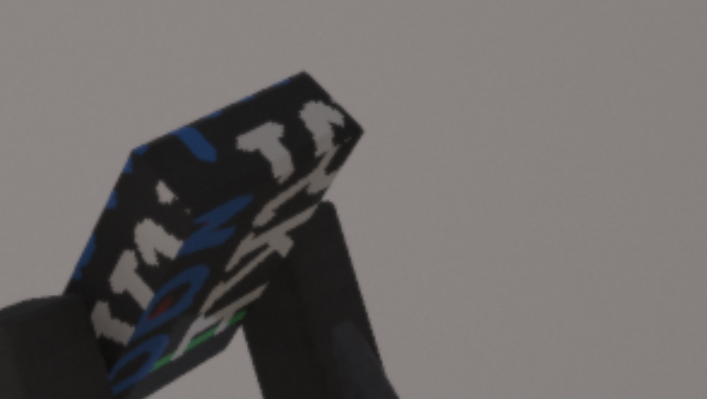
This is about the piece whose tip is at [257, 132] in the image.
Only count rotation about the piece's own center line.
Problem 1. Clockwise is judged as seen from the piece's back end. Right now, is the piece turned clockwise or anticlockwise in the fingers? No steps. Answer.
Clockwise
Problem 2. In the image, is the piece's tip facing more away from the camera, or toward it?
Toward
